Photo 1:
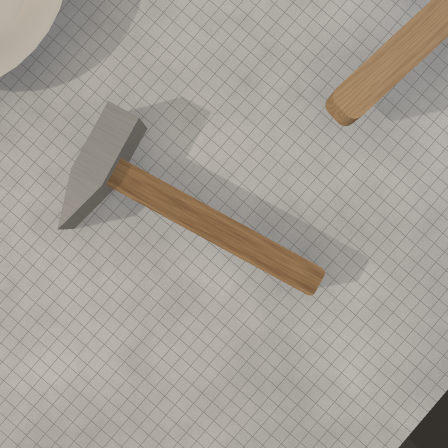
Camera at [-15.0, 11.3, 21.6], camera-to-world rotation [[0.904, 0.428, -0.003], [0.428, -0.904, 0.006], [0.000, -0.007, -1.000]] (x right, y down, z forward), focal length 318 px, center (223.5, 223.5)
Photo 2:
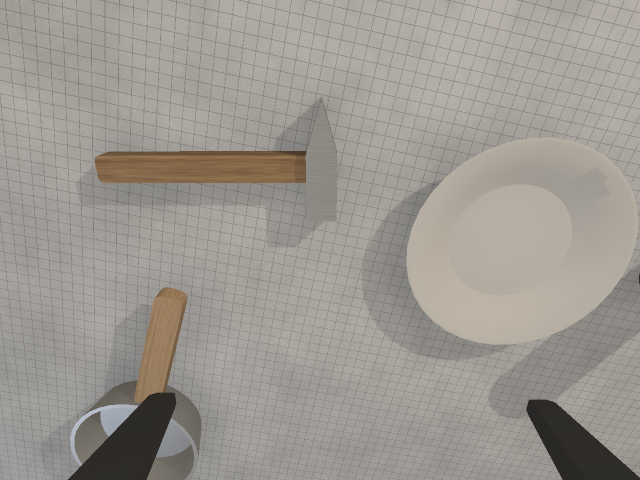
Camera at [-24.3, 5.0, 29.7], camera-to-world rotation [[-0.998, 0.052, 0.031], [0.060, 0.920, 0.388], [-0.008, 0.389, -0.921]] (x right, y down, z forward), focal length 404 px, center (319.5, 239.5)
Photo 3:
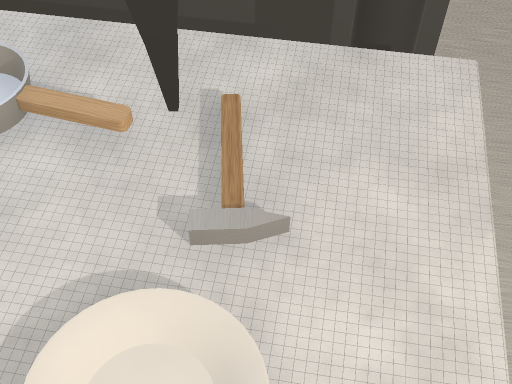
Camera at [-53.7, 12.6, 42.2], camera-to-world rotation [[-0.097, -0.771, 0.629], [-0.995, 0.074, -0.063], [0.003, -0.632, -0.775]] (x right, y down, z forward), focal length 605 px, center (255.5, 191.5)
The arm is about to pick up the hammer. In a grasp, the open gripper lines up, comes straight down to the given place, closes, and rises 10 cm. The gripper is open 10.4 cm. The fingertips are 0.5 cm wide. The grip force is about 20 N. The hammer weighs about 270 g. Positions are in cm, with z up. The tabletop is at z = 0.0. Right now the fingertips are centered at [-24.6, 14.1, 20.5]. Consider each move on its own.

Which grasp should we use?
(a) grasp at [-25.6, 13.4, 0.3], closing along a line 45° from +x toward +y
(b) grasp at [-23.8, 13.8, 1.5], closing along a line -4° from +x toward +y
(b)
